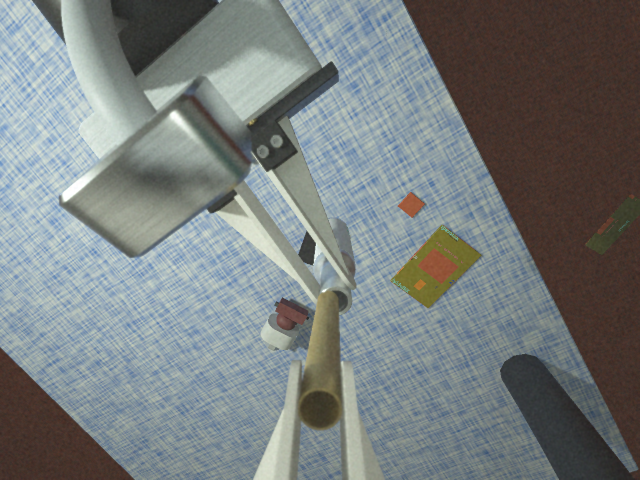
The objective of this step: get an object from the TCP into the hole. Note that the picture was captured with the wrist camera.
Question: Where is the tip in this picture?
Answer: (328, 300)

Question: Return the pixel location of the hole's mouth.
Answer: (335, 301)

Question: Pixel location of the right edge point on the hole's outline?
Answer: (348, 301)

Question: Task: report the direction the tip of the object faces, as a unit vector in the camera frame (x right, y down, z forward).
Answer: [0.04, -0.10, 0.99]

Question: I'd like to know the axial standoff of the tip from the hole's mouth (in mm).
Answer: 1.3 mm

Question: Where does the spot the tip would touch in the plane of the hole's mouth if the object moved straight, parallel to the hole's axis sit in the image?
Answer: (328, 299)

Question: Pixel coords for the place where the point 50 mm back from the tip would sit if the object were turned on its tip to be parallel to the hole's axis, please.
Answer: (327, 367)

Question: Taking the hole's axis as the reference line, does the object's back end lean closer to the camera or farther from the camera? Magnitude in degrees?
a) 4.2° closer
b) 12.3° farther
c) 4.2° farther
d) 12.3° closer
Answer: d

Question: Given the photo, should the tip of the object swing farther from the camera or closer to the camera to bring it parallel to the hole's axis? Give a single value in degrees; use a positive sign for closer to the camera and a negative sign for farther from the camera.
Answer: 12.3
